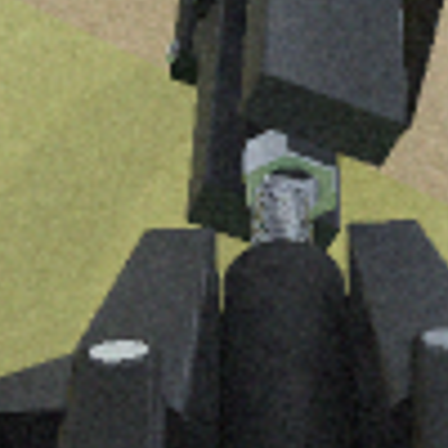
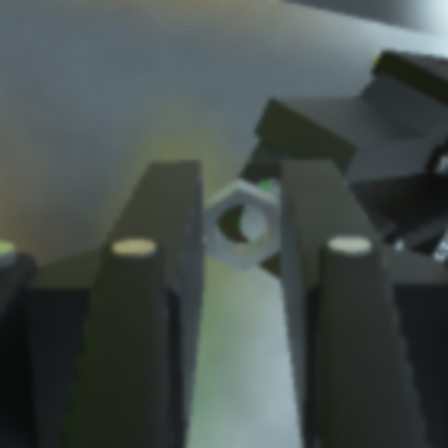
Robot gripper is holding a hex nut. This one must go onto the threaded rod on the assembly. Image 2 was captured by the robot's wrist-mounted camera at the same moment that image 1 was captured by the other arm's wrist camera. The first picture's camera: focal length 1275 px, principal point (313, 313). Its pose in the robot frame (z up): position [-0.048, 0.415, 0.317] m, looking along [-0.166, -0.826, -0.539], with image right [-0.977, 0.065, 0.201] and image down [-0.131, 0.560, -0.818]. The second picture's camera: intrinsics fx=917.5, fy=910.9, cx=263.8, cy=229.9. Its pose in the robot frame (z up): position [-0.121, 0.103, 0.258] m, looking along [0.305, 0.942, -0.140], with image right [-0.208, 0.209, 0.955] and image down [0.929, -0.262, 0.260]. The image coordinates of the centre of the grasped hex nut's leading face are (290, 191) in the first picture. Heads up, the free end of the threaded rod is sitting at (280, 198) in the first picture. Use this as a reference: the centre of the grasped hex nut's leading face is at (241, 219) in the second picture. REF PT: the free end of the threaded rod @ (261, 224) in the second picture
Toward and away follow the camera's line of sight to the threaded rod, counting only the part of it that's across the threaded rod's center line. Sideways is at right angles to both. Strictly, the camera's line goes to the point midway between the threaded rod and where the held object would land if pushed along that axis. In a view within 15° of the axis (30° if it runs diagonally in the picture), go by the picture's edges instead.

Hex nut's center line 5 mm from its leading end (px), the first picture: (290, 168)
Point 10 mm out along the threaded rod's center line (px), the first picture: (278, 158)
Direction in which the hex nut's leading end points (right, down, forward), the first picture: [0.00, 0.73, -0.68]
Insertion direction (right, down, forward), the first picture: [0.04, 0.65, -0.76]
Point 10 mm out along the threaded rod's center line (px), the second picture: (255, 240)
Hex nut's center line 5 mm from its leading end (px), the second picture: (241, 227)
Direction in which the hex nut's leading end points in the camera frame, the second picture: [-0.03, -0.30, 0.95]
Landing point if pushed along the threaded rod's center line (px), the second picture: (246, 208)
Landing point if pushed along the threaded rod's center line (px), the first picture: (291, 219)

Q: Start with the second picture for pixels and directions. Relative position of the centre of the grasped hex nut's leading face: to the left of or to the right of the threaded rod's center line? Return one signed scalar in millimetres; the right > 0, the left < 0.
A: -3.5

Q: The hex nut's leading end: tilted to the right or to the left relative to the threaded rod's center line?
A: Left

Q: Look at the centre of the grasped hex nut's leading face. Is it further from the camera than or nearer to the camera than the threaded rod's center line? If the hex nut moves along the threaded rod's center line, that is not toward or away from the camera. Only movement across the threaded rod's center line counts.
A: Nearer

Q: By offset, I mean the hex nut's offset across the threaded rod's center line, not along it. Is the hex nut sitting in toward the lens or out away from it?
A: in
